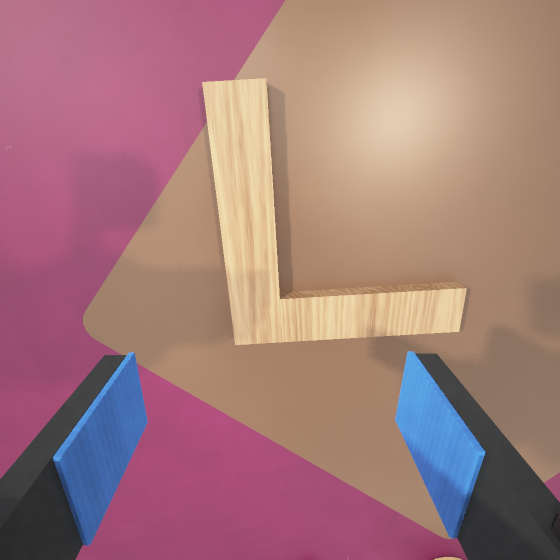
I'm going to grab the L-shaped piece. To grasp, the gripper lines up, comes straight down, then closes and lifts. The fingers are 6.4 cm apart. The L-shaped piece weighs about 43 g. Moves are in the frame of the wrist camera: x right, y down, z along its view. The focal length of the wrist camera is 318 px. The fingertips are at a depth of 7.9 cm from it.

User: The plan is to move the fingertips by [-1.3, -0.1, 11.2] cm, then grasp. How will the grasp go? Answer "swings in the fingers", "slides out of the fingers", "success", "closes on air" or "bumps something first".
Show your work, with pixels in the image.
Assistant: Open fingertips: [201, 322] and [308, 322]
Their height above the table: 0.8 cm
Way in: a finger hits the L-shaped piece at [312, 308].
Answer: bumps something first
